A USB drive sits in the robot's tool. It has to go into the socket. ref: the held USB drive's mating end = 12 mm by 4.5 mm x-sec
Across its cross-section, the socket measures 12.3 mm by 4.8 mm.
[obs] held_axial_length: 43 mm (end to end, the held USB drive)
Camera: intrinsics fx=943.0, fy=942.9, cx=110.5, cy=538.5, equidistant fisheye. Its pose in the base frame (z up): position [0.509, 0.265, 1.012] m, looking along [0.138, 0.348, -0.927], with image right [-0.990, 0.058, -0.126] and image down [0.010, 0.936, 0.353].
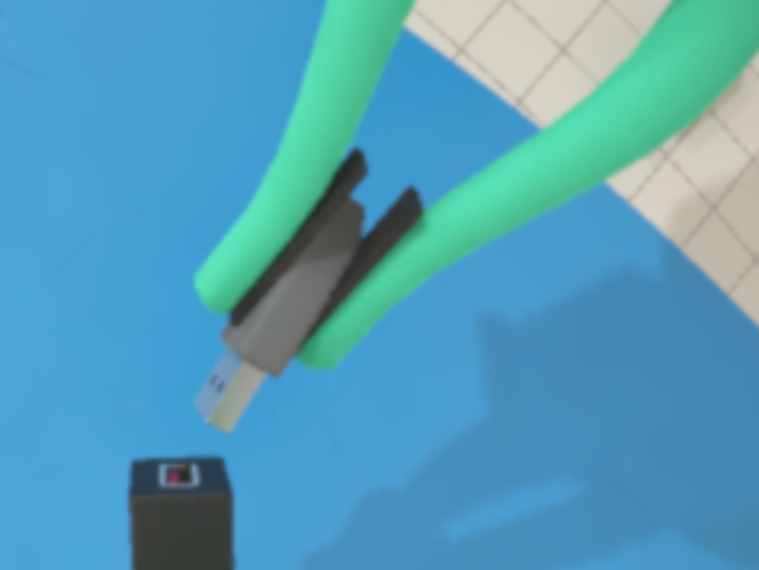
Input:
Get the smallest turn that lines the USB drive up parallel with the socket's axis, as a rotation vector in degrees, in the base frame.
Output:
[-4, -1, 33]

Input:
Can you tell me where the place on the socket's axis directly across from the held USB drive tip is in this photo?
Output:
[176, 420]

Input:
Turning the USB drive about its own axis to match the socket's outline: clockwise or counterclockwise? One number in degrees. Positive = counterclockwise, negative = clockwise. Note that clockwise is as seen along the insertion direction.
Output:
-9.2

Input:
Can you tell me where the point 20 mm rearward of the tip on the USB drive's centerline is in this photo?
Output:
[272, 317]

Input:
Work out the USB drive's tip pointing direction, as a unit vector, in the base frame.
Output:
[0.54, 0.84, 0.08]

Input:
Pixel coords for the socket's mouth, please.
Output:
[178, 474]

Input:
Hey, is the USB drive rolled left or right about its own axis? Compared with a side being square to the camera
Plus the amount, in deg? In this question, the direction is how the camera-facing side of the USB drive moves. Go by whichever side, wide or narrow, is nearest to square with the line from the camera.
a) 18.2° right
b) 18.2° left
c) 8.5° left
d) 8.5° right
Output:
a

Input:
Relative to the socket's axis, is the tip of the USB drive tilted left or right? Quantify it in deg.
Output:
32.9° left

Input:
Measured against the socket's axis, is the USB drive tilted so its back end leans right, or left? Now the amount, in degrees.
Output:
32.9° right

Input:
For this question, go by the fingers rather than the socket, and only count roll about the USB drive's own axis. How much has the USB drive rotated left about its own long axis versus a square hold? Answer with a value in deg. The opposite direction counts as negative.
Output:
0.0

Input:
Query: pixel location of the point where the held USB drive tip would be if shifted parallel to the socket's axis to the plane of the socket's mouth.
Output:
[211, 473]

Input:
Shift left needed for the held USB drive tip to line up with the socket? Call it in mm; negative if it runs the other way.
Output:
5.6

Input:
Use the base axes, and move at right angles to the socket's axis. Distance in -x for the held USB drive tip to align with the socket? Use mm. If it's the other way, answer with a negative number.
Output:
-5.6

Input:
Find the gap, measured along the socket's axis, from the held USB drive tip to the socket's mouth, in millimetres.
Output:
9.5

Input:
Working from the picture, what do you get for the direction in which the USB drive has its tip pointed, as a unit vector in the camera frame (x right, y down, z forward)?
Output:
[-0.50, 0.82, 0.30]

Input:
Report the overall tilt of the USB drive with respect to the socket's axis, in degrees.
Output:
33.0
